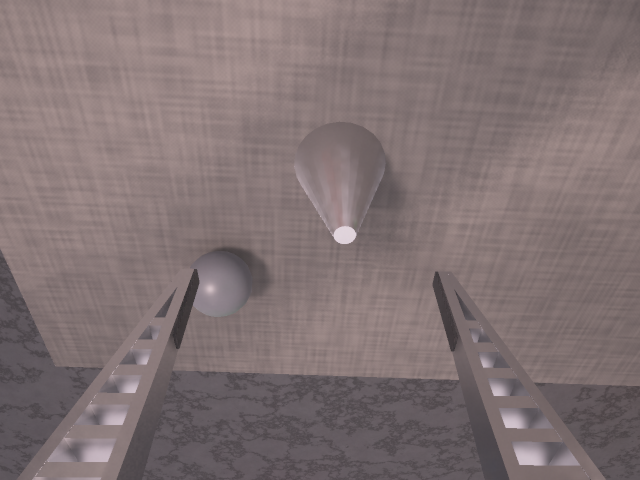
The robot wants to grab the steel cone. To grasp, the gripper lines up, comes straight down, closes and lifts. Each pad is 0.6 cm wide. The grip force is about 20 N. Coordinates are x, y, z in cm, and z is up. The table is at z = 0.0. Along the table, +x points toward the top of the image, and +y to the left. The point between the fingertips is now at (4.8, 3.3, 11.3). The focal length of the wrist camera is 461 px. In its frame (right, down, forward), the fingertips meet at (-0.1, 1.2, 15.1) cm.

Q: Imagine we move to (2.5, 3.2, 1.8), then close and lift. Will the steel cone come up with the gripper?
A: Yes.

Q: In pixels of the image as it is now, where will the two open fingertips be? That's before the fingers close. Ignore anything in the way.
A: (244, 185) and (391, 187)

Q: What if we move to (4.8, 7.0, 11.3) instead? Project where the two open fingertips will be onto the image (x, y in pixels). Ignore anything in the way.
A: (82, 275) and (318, 277)
